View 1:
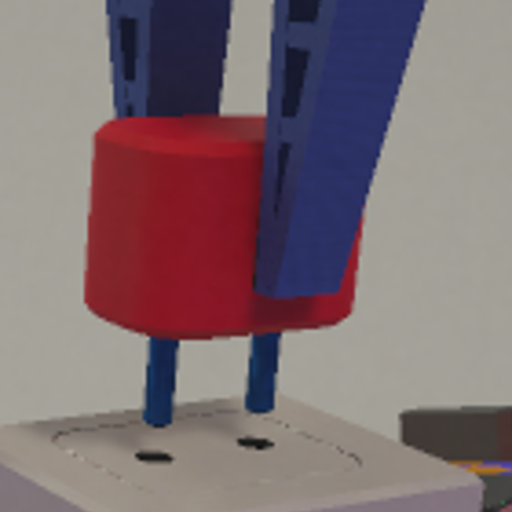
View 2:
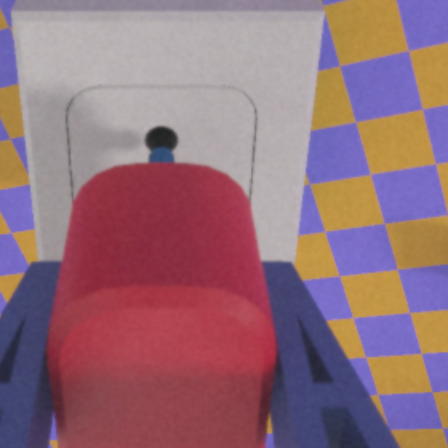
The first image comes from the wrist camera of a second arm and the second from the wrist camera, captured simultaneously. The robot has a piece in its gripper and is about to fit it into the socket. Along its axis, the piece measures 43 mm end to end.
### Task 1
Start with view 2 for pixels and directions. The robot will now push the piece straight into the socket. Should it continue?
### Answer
Yes. It's lined up and straight, so push it straight in.
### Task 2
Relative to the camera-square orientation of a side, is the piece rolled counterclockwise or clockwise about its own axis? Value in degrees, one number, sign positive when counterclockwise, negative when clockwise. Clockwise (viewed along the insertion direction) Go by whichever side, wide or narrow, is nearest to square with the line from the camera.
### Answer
0
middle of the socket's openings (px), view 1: (205, 450)
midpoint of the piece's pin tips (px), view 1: (208, 417)
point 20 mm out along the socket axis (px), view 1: (217, 320)
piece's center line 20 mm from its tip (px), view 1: (220, 286)
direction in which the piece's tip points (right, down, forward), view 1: [-0.05, 0.93, 0.36]
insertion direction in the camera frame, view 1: [-0.06, 0.93, 0.36]
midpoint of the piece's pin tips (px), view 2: (161, 202)
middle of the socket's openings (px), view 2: (161, 185)
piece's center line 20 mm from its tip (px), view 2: (161, 284)
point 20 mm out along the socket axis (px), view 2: (161, 260)
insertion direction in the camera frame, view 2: [0.00, -0.48, 0.88]
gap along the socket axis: 5.2 mm
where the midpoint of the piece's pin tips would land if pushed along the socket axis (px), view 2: (161, 185)
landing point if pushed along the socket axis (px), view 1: (205, 450)
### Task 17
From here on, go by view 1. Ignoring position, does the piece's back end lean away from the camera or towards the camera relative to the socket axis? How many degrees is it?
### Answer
0 degrees
